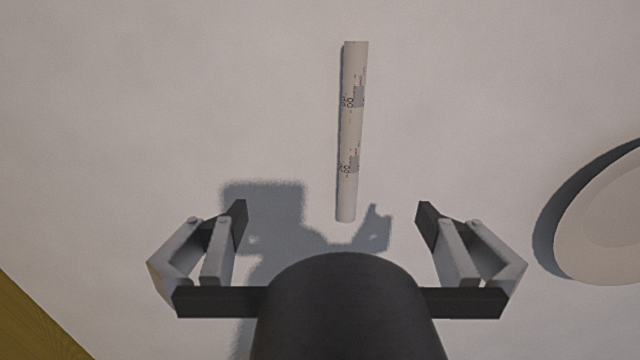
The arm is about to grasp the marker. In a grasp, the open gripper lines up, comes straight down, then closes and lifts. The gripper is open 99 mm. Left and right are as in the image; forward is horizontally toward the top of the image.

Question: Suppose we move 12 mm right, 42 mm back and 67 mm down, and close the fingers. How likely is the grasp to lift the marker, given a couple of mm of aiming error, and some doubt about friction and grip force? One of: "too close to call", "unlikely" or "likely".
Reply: likely
